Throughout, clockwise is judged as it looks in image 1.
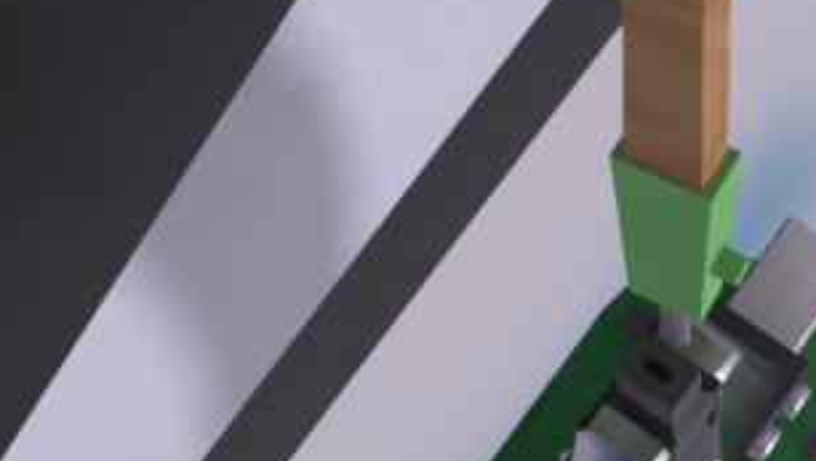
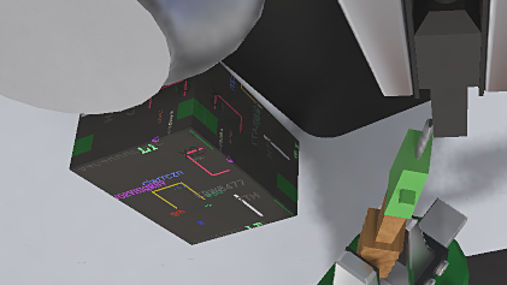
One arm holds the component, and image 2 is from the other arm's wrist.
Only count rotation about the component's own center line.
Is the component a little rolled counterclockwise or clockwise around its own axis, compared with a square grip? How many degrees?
30 deg clockwise
